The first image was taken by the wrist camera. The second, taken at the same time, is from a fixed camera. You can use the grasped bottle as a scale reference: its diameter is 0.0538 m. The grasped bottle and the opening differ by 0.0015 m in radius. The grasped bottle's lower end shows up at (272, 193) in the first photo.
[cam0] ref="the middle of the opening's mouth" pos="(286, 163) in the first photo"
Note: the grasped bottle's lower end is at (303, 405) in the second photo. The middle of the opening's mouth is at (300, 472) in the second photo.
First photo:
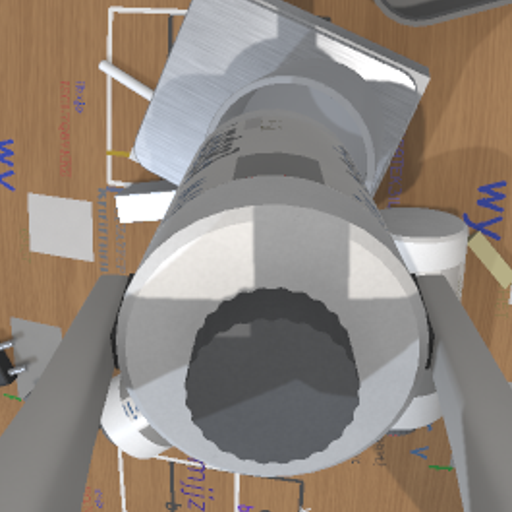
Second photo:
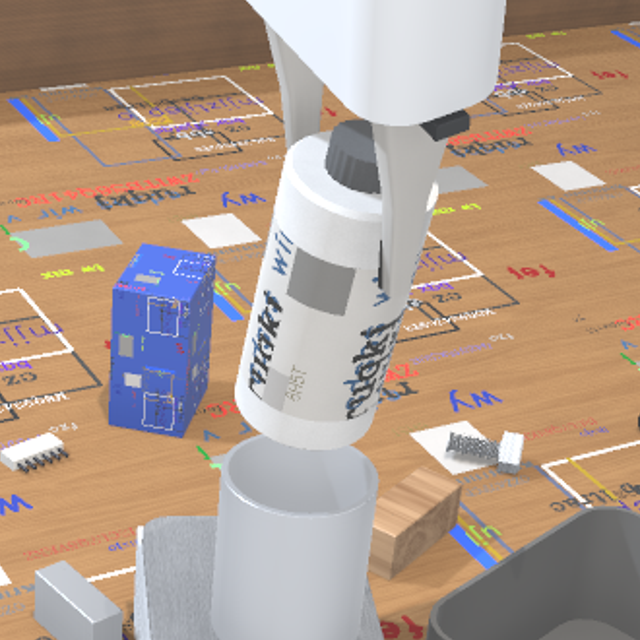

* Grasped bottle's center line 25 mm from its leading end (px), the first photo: (272, 217)
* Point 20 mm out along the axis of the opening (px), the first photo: (276, 176)
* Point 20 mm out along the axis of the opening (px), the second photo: (304, 429)
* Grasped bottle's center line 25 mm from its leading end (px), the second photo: (316, 355)
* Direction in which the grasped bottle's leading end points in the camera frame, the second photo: [-0.19, 0.72, 0.66]
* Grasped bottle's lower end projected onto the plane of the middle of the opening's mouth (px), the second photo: (296, 475)
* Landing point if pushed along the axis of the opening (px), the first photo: (290, 170)
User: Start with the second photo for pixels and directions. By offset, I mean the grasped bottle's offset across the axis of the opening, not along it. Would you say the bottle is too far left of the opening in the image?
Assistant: Yes
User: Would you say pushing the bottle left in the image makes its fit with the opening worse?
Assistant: Yes
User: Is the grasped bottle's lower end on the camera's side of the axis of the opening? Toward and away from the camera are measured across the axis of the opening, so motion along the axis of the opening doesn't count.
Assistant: Yes
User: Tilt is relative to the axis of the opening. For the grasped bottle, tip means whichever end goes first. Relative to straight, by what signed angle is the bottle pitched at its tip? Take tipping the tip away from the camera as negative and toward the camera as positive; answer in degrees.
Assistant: -9.3°
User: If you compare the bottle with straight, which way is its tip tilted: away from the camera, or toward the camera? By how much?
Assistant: Away from the camera, 9.3 degrees
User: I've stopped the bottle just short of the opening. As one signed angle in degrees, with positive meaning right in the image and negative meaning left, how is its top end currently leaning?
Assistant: 6.6°
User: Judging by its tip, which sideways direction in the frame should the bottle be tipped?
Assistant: Right
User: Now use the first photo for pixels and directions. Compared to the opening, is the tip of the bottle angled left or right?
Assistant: Left.
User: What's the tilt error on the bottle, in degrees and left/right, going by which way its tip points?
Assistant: 11.4° left
